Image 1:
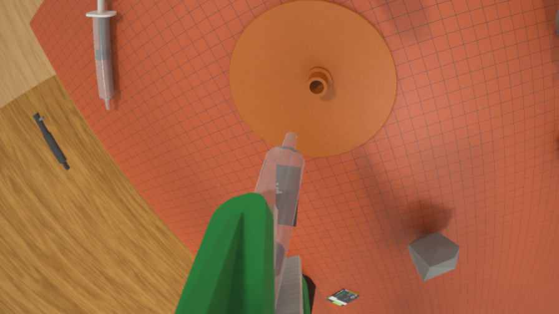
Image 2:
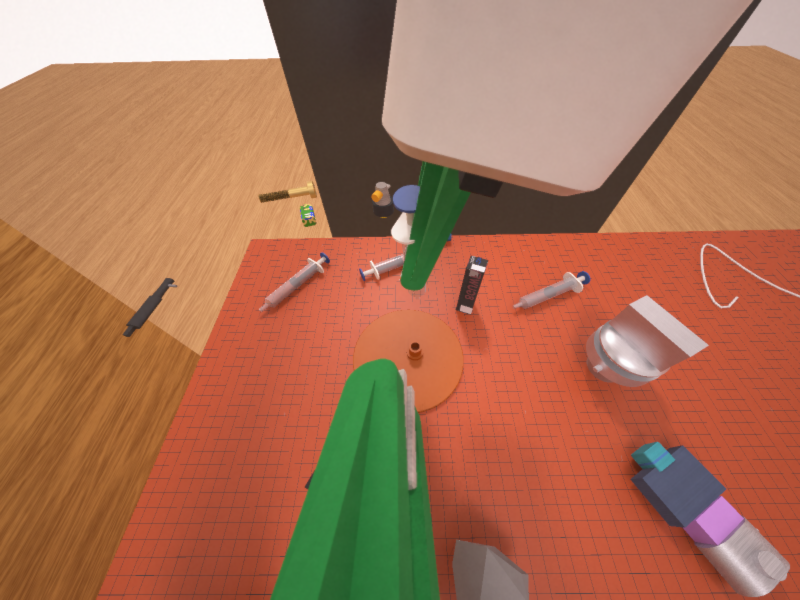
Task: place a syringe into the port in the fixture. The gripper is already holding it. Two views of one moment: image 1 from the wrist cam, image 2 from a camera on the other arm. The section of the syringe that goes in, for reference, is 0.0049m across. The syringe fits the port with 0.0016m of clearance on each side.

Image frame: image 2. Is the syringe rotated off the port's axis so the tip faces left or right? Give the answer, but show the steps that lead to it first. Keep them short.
Tip at (417, 297)
50 mm back along its center line: (414, 256)
If it were straight, that would be at (419, 246)
The difference has a component of 4.5 px left
At about 1.74 px/mm, that's 4.5 / 1.74 = 2.6 mm
Its rear end leans asin(2.6 / 50) = 3° that way, so its tip points right
Answer: Right
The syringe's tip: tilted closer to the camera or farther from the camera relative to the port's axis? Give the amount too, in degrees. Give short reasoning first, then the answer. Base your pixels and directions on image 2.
If it were straight, the syringe would be seen about 36° from end-on
It's seen about 28° from end-on
Its rear end leans 36 - 28 = 8° closer to the camera, so its tip points farther from the camera
Answer: Farther, 8 degrees
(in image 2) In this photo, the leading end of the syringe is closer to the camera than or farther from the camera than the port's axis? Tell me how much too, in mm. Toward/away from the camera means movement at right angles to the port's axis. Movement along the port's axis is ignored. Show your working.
Image 2: tip at (417, 297), port at (415, 346)
Image 1: tip at (291, 136), port at (316, 87)
Let g be the gap along the axis, d the offset away from image 2's camera, and s the offset to the right in image 2
s ≈ 0.2 mm
In image 2 it looks 35.3 mm out along the axis: 0.44 g + 0.9 d = 35.3
In image 1 it looks 18.5 mm out along the axis: 0.38 g - 0.77 d - 0.52 s = 18.5
Solving: g = 64.5 mm, d = 7.7 mm
Answer: Farther, 7.7 mm
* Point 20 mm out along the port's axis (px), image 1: (312, 102)
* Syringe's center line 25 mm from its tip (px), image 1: (277, 191)
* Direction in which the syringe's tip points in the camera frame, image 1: [0.19, -0.68, 0.71]
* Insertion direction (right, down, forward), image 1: [0.20, -0.56, 0.80]
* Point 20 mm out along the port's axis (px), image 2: (415, 335)
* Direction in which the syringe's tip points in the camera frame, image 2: [0.08, 0.44, 0.89]
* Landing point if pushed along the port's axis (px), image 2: (415, 339)
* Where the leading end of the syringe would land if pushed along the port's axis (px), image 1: (312, 74)
